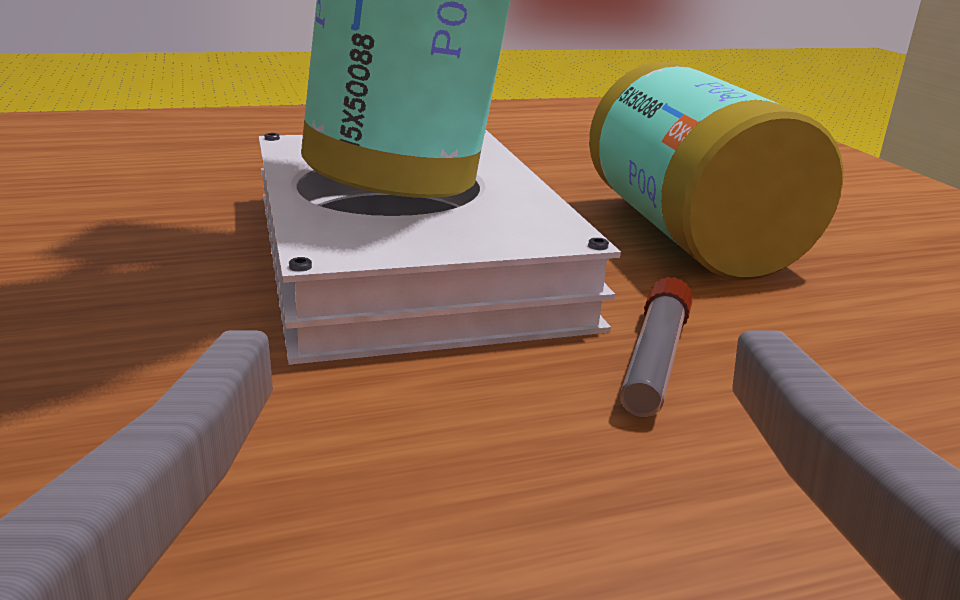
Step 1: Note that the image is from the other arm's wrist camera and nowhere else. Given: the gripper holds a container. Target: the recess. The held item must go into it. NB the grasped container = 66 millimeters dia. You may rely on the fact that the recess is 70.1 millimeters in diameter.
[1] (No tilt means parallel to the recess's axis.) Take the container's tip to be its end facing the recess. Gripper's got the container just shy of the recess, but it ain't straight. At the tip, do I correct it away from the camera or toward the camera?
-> Away
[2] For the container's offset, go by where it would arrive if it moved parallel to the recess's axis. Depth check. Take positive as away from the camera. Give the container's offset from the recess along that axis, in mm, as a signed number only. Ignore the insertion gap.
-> -3
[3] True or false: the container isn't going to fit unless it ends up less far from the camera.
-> False
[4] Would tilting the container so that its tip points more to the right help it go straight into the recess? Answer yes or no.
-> yes
